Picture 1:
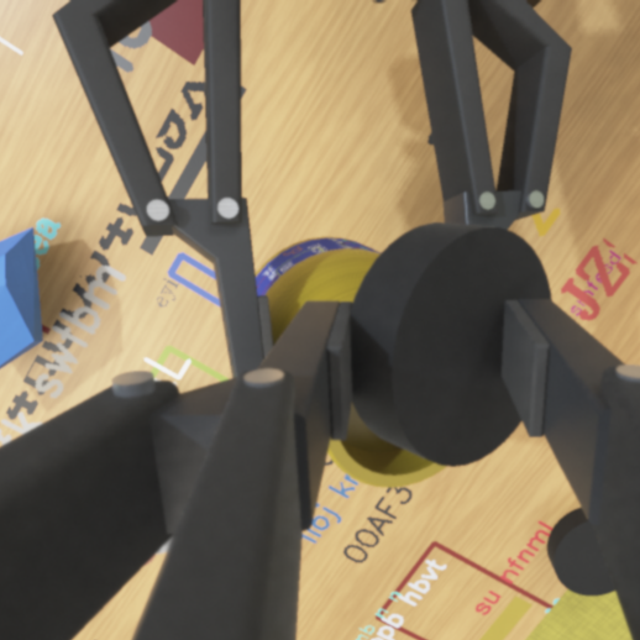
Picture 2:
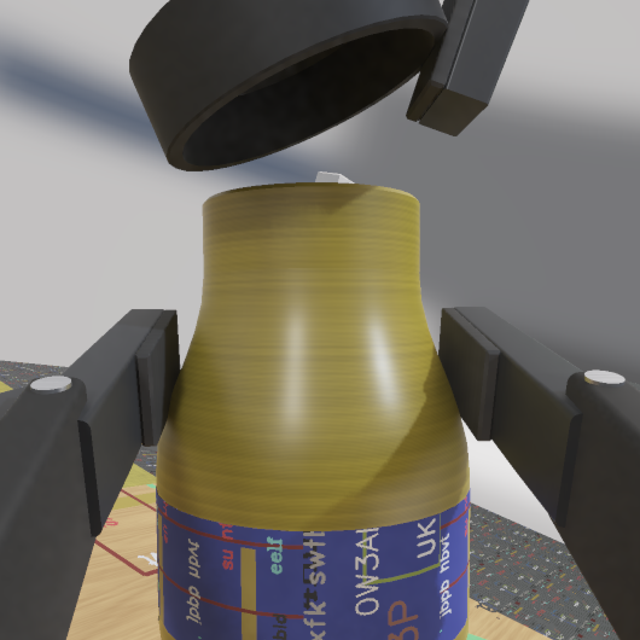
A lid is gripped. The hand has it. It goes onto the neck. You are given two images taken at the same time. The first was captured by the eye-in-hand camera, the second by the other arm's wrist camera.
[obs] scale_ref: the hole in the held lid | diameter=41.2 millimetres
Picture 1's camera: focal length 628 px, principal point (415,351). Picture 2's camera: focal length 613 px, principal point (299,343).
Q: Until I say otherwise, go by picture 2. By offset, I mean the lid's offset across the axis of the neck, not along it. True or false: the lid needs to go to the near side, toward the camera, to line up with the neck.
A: False
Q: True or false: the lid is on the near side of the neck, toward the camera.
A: True
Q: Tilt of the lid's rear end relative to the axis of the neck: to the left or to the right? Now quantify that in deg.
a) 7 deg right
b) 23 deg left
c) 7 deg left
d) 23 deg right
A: b
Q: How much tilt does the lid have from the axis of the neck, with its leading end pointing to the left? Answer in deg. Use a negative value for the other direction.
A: -23
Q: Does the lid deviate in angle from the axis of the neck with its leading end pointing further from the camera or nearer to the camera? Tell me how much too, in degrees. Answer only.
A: further, 3 deg
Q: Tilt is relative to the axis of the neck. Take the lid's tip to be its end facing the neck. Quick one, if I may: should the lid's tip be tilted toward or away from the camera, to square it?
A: Toward
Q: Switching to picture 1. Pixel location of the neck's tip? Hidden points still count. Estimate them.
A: (406,410)
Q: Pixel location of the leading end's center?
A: (432,337)
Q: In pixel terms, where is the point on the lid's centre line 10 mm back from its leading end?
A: (469,346)
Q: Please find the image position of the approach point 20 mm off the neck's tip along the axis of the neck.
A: (440,447)
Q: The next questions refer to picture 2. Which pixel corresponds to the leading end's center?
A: (306,106)
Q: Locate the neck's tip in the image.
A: (310,203)
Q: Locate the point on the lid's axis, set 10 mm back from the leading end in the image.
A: (281,44)
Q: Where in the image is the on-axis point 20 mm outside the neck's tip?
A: (309,95)
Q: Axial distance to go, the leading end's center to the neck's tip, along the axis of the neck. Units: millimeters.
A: 11 mm
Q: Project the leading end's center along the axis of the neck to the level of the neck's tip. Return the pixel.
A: (307,180)
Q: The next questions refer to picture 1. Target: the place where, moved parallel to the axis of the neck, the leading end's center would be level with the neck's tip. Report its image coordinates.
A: (413,323)
